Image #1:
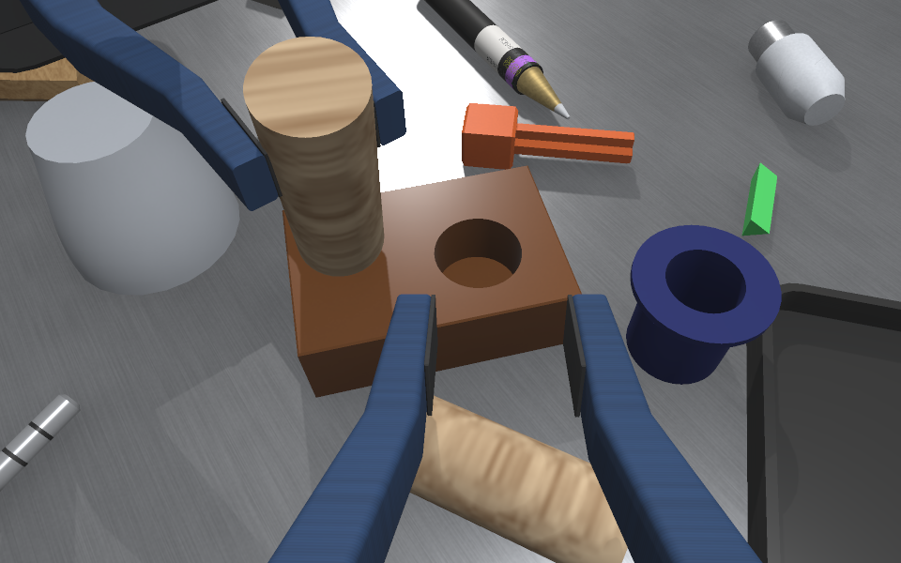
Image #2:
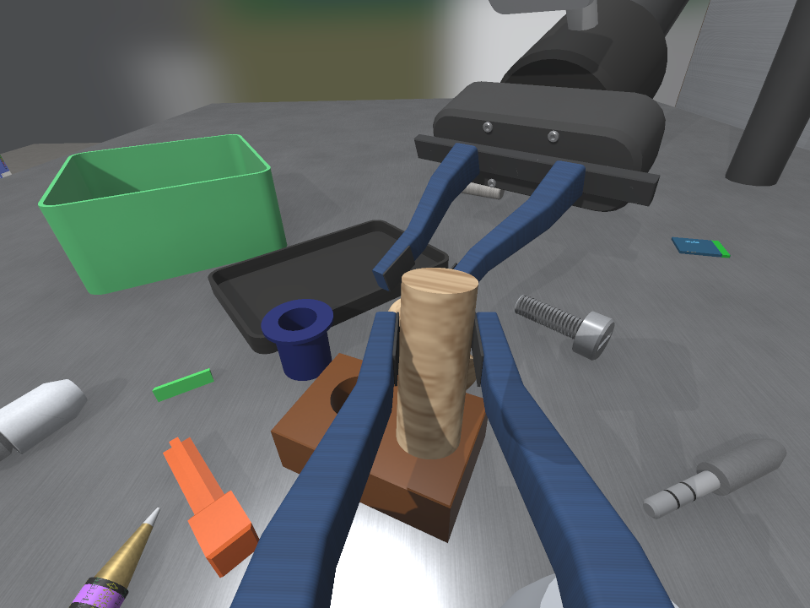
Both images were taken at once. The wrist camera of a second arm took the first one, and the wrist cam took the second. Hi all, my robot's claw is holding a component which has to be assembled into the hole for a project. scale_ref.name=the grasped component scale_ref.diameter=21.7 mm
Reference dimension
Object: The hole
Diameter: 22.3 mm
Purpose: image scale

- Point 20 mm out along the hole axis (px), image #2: (353, 358)

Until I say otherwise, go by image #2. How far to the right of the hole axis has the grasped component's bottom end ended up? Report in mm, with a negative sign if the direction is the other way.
24

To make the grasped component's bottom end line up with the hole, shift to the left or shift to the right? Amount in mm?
Left, 24 mm
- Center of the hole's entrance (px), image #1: (478, 251)
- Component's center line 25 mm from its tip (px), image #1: (329, 182)
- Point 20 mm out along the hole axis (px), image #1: (479, 198)
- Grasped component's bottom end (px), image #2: (428, 435)
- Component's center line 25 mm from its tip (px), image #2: (432, 372)
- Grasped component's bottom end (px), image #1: (340, 236)

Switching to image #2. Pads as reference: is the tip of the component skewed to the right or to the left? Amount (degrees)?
Left, 3°
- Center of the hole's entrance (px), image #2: (358, 396)

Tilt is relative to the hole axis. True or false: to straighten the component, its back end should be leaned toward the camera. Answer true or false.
true

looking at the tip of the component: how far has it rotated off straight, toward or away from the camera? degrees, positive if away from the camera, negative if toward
-11°

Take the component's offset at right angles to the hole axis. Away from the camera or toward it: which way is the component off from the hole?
toward

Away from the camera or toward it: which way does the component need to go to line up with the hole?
away
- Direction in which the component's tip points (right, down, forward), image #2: [-0.04, 0.92, 0.39]
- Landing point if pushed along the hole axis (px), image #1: (343, 249)
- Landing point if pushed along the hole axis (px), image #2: (427, 444)
